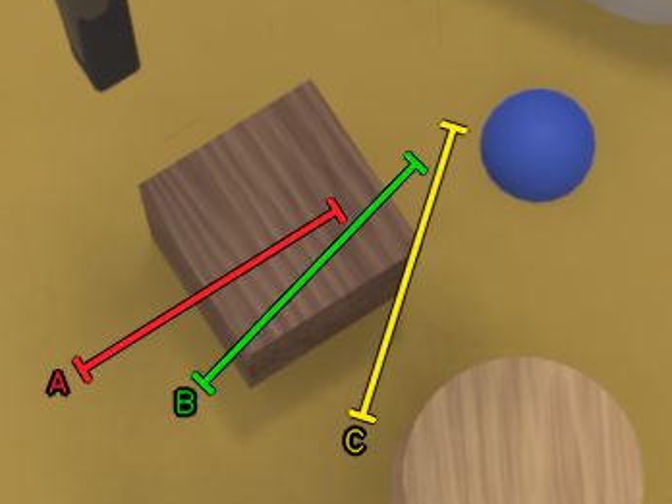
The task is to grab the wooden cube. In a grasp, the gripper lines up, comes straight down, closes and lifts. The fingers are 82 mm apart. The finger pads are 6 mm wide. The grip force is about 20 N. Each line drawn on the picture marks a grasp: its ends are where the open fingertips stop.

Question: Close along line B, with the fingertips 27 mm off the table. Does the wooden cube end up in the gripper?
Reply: Yes
